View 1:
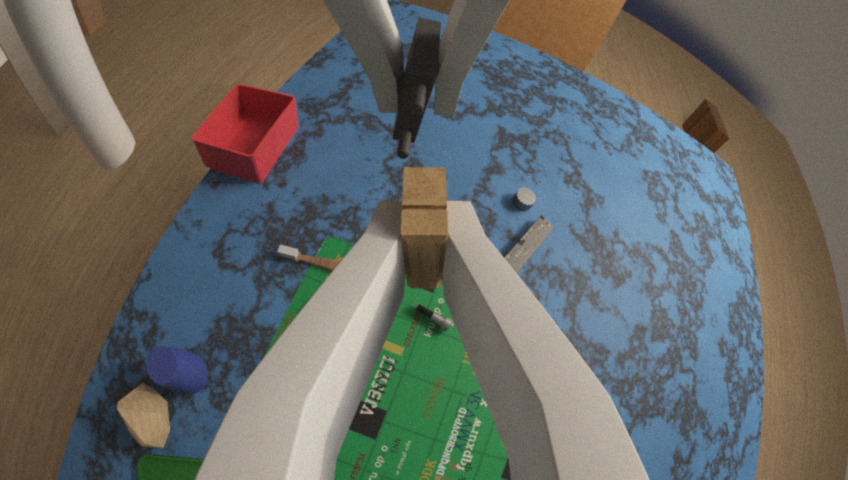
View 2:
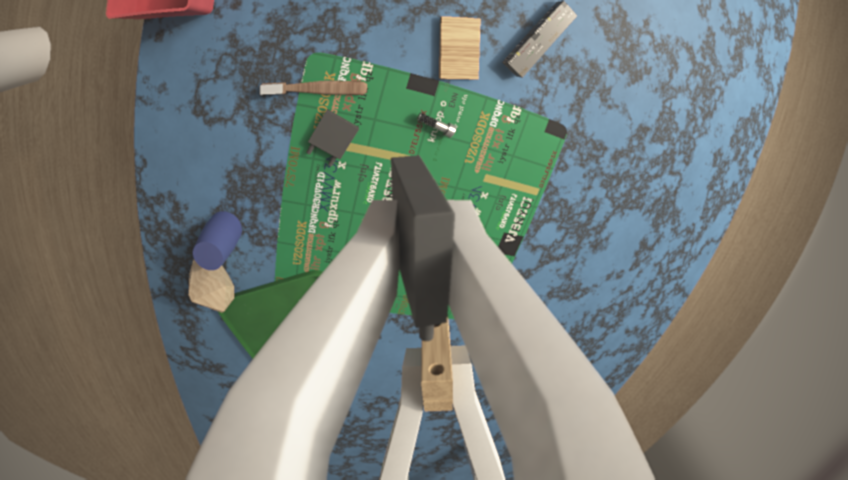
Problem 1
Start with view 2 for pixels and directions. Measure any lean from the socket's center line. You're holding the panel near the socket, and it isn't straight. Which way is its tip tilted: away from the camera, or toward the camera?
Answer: away
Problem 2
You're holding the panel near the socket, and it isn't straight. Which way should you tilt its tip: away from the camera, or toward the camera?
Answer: toward
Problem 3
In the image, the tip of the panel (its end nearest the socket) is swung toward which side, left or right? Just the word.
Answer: left
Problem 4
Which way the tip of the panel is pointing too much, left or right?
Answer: It points too much to the left.
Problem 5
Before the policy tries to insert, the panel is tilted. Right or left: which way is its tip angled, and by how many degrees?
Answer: Left, 3 degrees
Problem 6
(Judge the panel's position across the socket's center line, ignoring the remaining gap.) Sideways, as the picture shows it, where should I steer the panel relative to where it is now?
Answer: Further right
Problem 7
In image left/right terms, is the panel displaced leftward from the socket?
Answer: Yes
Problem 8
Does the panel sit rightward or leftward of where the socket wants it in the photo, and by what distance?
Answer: Leftward, 6.0 mm
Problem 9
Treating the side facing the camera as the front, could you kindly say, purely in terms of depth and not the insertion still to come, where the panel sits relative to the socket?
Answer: In front of it
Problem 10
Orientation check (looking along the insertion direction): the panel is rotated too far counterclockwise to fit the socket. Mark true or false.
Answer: True
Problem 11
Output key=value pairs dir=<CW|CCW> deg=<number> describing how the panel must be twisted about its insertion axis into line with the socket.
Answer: dir=CW deg=13
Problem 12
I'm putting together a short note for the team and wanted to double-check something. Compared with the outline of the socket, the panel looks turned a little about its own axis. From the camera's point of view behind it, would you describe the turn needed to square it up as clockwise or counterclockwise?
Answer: Clockwise
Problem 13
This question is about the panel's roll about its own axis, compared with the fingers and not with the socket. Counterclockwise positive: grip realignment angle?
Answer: -13°
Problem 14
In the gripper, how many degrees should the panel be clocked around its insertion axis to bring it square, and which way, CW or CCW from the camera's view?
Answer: 13° CW
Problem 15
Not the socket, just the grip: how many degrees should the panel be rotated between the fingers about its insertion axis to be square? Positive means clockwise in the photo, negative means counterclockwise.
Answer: 13°
